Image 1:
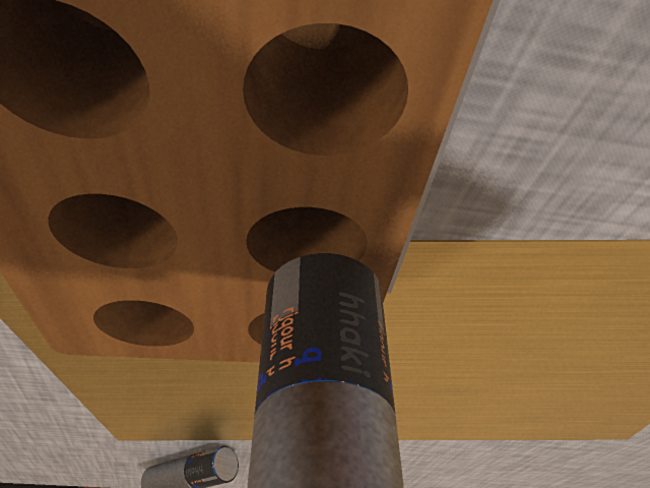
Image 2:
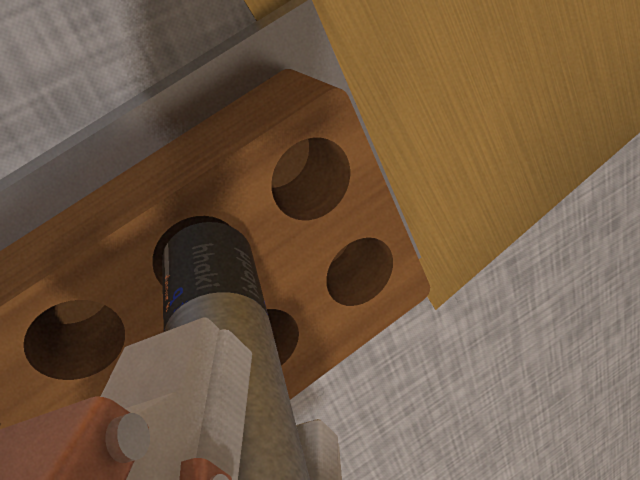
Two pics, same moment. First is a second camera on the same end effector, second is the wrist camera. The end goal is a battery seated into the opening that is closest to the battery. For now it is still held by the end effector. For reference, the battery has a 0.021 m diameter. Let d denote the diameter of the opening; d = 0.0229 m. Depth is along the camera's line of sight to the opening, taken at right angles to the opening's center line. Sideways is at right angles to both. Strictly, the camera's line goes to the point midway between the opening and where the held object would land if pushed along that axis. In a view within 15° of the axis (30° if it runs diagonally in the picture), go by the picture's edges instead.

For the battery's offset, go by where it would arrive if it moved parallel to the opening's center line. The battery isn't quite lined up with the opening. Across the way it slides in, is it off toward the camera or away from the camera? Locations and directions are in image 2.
toward
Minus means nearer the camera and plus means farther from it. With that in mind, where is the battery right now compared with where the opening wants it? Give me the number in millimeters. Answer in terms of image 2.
-3.6 mm
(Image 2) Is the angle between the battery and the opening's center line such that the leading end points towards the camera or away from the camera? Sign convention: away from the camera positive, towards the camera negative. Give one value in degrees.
-2
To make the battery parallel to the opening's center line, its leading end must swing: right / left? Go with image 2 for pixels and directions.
Left
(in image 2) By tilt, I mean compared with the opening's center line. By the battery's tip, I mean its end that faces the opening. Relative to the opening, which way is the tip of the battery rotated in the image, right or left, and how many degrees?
Right, 13 degrees
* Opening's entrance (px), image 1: (306, 245)
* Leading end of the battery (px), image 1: (324, 294)
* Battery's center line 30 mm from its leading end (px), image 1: (325, 445)
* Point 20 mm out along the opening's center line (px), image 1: (304, 341)
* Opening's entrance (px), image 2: (198, 257)
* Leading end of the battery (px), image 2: (208, 259)
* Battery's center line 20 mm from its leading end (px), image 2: (215, 313)
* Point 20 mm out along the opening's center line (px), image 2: (221, 295)
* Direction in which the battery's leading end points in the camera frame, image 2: [-0.24, -0.53, 0.81]
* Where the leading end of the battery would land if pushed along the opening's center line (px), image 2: (197, 243)
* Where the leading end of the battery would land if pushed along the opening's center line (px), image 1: (324, 252)
